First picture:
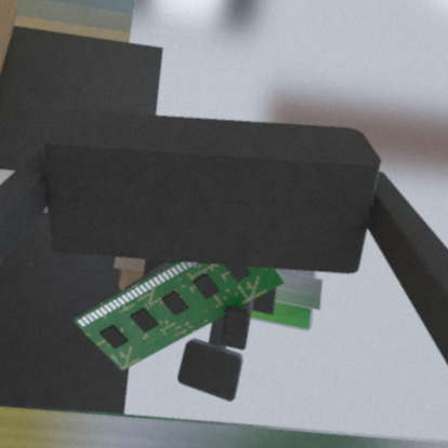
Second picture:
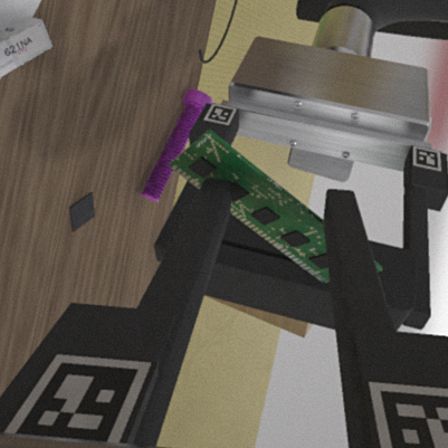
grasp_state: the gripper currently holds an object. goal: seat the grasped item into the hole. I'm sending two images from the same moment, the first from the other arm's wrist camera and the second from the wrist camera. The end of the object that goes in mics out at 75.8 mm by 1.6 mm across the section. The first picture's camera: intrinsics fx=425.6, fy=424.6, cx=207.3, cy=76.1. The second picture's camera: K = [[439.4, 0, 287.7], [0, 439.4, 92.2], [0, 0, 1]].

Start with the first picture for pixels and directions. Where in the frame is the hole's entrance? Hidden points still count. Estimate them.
x=186, y=228
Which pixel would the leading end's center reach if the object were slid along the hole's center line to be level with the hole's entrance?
x=158, y=224
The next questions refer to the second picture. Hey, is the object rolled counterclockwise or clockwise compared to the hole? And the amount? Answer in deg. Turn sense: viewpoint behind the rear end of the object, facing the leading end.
clockwise, 9°
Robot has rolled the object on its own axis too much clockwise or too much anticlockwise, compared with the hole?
clockwise
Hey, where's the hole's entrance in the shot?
x=274, y=254
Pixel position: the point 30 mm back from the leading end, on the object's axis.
x=294, y=205
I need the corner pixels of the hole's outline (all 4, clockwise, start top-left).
x=190, y=231, x=363, y=274, x=363, y=279, x=188, y=235
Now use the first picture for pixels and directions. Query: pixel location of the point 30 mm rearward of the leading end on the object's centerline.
x=198, y=321
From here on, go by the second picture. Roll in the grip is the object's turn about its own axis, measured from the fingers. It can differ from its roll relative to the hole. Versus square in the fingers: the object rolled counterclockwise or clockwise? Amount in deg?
clockwise, 21°
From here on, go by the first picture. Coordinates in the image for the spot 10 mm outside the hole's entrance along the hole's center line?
x=185, y=251
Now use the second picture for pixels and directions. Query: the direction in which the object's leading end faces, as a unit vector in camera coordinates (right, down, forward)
[-0.56, 0.43, 0.71]
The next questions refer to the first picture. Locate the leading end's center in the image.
x=158, y=273
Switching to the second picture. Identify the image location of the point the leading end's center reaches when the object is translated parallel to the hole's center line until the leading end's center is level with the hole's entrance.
x=249, y=251
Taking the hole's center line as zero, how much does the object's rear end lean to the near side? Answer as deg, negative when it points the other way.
14
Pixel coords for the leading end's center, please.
x=249, y=225
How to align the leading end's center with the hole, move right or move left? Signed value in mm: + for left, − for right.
-10
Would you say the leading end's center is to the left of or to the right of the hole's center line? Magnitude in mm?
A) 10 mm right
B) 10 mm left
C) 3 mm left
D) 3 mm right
B
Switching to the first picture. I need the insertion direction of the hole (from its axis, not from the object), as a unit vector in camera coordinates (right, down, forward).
[0.05, -0.95, -0.32]
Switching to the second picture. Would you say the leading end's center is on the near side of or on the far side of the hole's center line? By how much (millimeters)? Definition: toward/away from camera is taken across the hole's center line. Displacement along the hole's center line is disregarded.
far side, 1 mm
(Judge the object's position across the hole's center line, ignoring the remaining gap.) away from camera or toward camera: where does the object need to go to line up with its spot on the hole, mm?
toward camera, 1 mm
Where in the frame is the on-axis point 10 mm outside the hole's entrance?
x=275, y=243
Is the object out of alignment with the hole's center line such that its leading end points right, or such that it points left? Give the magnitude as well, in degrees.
left, 31°
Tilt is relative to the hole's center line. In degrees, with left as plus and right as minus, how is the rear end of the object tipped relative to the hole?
-31°
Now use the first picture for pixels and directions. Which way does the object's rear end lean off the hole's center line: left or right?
right
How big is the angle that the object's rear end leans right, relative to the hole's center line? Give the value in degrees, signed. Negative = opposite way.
33
